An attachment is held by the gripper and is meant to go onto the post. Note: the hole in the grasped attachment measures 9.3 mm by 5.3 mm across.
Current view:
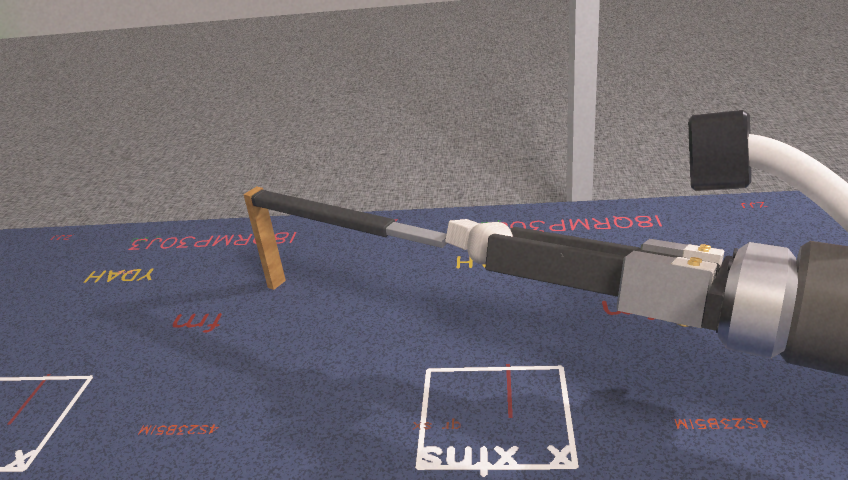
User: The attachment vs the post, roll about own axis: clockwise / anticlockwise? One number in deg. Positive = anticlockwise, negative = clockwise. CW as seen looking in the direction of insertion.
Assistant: -22

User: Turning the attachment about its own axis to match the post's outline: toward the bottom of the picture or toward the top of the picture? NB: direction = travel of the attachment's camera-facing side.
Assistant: down

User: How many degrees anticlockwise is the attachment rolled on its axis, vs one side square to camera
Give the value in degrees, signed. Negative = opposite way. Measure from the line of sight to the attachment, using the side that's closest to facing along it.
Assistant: 16

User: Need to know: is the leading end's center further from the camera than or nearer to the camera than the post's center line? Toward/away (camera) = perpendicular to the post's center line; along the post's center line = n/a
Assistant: further

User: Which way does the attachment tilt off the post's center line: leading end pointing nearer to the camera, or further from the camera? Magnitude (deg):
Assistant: further, 8°

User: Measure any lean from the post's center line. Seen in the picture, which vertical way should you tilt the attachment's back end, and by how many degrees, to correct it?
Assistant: Up, 6°

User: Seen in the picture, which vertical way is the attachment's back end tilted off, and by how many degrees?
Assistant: Down, 6°

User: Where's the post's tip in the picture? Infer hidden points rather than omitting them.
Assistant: (445, 241)

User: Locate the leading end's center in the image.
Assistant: (456, 230)

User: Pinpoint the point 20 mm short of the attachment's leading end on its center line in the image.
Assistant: (484, 241)

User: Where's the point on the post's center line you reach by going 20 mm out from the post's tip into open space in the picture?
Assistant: (477, 248)

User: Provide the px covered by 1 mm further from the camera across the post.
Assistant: 0.8

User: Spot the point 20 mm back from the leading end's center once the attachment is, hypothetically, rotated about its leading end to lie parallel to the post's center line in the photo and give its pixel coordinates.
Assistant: (488, 237)

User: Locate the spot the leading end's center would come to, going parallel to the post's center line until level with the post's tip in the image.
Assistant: (450, 229)

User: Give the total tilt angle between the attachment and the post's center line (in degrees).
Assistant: 11°
